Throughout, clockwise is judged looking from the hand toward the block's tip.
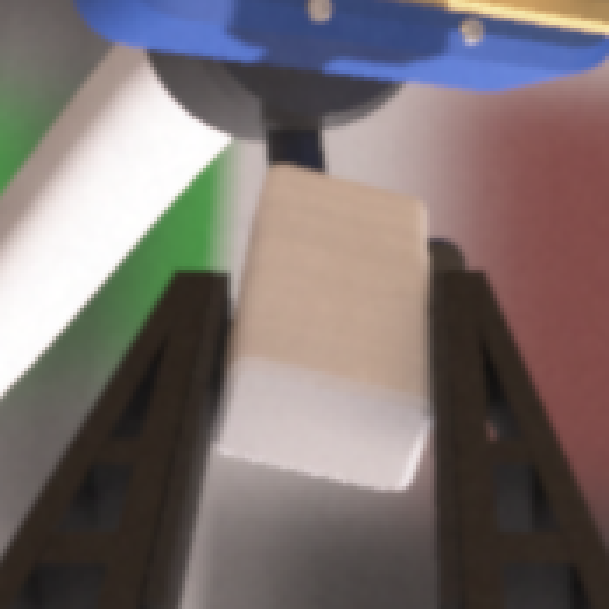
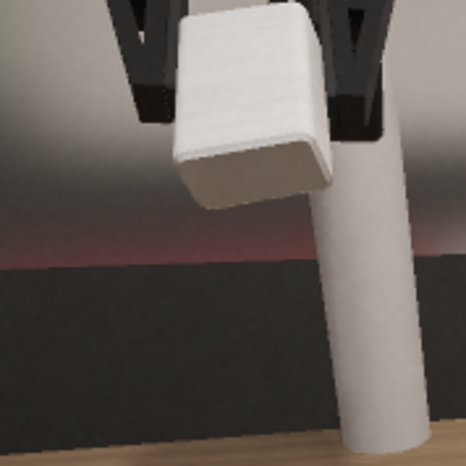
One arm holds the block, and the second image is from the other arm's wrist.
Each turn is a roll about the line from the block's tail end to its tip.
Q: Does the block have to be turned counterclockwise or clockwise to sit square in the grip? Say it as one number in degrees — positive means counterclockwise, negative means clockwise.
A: 16
